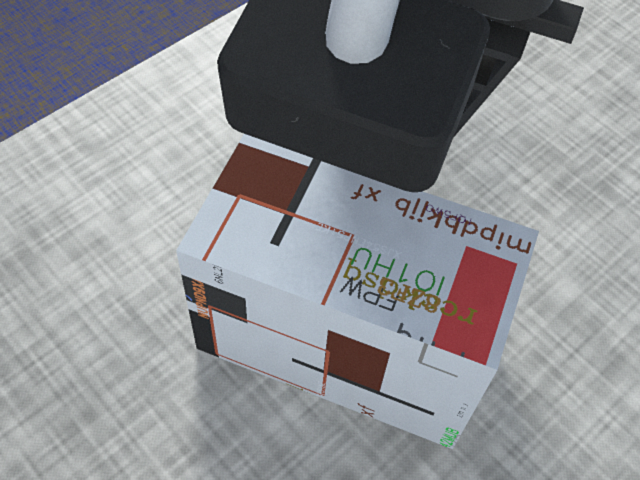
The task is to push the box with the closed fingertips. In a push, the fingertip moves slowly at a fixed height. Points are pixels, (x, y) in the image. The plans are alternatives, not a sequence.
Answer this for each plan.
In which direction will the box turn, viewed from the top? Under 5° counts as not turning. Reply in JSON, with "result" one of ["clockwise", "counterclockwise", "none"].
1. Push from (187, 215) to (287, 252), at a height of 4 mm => {"result": "clockwise"}
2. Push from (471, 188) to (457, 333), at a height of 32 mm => {"result": "clockwise"}
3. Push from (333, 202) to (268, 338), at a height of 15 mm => {"result": "counterclockwise"}
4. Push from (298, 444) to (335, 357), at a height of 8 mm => {"result": "none"}
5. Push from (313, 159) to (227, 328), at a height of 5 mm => {"result": "counterclockwise"}
